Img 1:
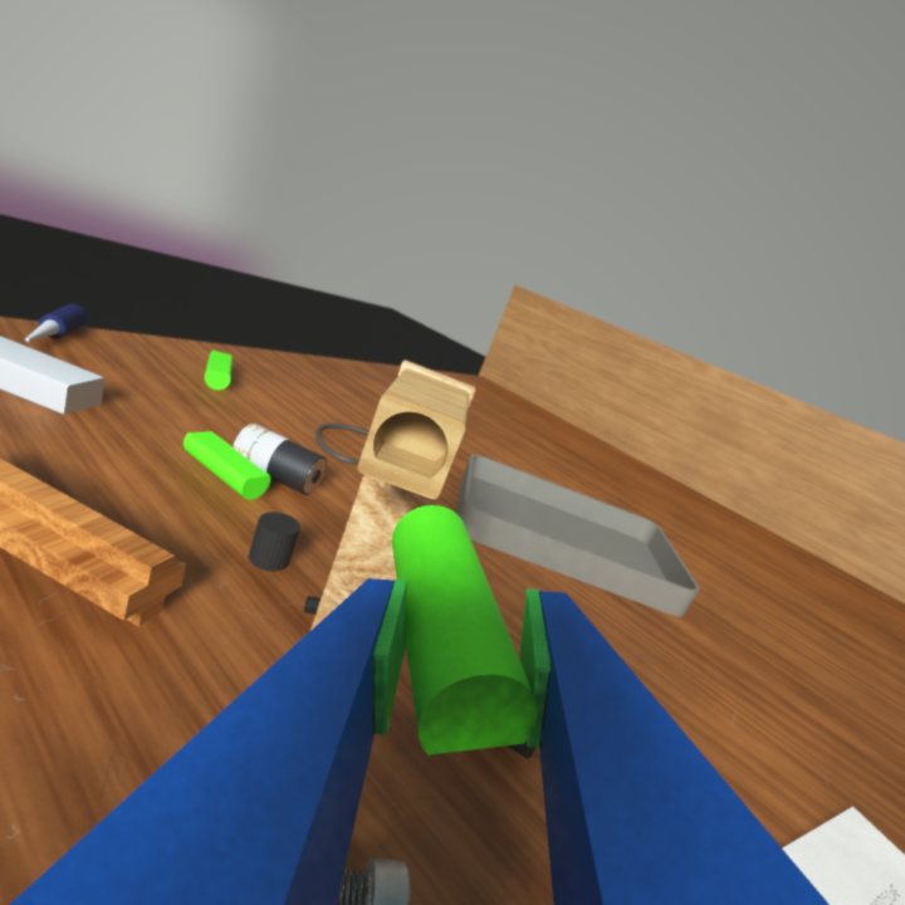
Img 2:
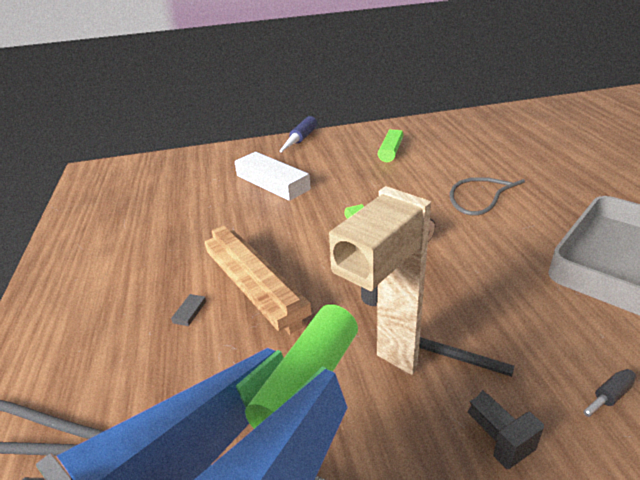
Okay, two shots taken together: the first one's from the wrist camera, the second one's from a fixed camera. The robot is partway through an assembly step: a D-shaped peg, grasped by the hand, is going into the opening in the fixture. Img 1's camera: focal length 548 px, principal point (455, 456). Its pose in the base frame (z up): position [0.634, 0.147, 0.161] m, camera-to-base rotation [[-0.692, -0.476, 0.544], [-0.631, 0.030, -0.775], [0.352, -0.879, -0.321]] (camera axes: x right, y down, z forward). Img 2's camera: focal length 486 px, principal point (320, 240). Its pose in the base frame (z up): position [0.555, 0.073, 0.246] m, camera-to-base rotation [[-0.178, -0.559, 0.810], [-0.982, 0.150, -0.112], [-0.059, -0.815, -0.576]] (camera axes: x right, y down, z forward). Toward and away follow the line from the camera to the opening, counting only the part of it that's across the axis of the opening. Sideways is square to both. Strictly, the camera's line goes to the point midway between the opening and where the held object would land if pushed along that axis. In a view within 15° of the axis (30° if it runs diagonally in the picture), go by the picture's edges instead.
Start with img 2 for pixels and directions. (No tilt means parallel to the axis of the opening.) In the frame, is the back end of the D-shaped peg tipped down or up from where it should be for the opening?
down

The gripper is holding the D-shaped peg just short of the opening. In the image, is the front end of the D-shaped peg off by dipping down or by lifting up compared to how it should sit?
up

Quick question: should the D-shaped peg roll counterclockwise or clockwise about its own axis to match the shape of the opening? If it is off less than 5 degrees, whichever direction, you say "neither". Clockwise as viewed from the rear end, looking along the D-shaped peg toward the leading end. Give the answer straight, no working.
clockwise

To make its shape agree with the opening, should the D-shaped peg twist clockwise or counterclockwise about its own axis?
clockwise

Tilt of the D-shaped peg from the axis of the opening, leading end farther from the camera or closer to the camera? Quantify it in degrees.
10 degrees farther

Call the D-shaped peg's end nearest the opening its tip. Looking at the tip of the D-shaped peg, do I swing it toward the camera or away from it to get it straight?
Toward
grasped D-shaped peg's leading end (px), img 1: (429, 539)
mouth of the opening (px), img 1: (410, 448)
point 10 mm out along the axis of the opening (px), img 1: (405, 460)
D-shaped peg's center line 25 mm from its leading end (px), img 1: (446, 601)
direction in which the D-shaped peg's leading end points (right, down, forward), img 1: [-0.18, -0.36, 0.92]
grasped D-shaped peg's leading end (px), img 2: (338, 322)
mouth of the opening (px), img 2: (350, 261)
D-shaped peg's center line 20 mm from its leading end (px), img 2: (316, 354)
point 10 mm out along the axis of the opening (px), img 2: (337, 272)
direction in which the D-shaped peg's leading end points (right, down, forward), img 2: [0.46, -0.50, 0.73]
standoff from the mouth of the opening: 25.3 mm
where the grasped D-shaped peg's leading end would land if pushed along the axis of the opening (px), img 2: (373, 290)
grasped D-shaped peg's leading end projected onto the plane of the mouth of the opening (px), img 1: (438, 498)

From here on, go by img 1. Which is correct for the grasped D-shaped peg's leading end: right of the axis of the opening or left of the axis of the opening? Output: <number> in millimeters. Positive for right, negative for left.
11.6
